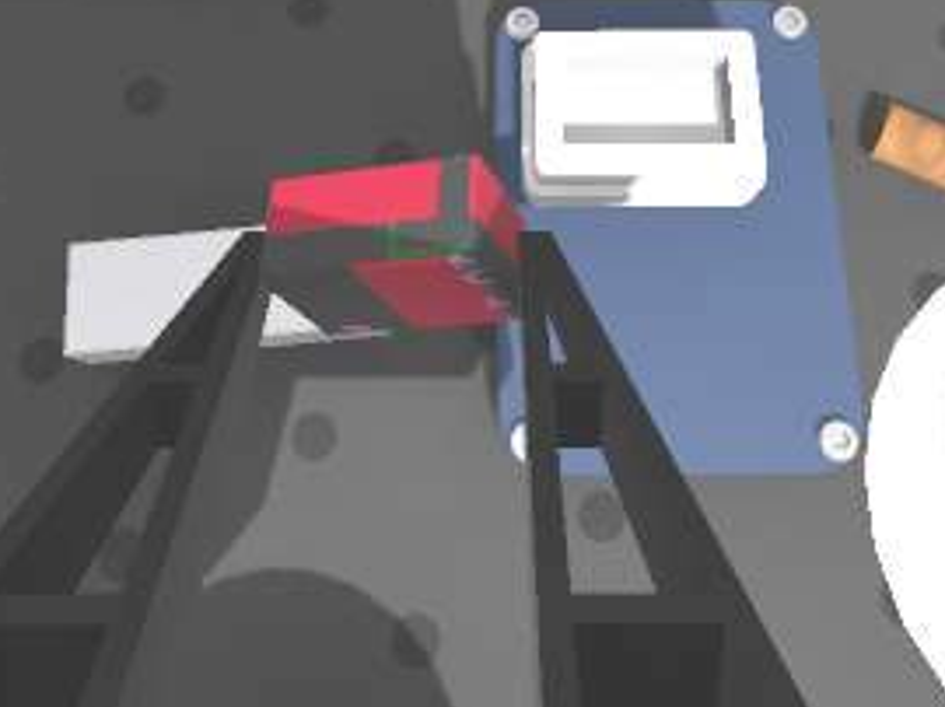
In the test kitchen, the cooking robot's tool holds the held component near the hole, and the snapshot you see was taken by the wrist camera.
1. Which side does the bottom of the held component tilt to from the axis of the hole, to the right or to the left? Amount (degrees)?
right, 18 deg
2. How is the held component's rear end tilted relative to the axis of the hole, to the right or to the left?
left
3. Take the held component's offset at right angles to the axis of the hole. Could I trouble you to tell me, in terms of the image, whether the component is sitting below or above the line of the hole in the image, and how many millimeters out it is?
Below, 40.3 mm
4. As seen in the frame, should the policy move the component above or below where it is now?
Above
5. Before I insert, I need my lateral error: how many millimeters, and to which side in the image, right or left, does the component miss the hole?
37.5 mm, left
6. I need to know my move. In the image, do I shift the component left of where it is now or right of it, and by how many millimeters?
Right of it, 37.5 mm
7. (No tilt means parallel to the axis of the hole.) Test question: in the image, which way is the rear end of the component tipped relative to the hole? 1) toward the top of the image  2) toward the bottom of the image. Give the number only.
1
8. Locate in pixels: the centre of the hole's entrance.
[647, 99]
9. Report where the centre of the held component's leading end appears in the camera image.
[428, 280]
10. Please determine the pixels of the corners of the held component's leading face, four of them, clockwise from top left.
[343, 246], [522, 228], [521, 316], [334, 331]
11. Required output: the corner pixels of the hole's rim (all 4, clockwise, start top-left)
[561, 55], [728, 54], [736, 144], [564, 144]
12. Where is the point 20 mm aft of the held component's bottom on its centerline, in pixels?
[371, 220]
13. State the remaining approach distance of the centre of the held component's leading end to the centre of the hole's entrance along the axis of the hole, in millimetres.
46.1 mm
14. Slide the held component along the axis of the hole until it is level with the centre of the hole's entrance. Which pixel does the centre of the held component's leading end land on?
[441, 324]
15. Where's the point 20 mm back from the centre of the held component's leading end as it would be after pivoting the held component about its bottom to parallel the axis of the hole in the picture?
[420, 252]
